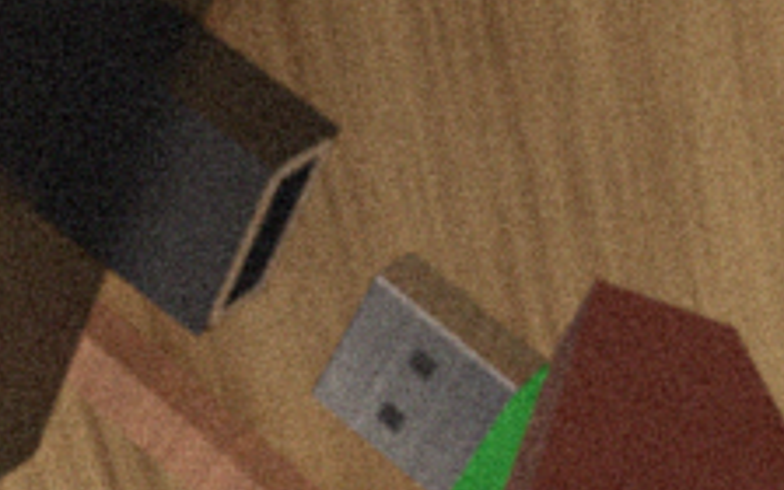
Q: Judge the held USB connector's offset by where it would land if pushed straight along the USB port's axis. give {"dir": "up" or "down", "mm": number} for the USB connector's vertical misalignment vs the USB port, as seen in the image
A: {"dir": "down", "mm": 1.1}
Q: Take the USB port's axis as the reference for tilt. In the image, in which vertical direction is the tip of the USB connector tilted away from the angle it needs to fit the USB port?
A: Up
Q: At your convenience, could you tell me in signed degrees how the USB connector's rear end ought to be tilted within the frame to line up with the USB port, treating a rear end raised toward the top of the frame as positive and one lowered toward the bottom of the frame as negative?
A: +2°
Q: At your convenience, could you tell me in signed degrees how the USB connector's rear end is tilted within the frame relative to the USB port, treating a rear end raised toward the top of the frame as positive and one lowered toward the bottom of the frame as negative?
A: -2°
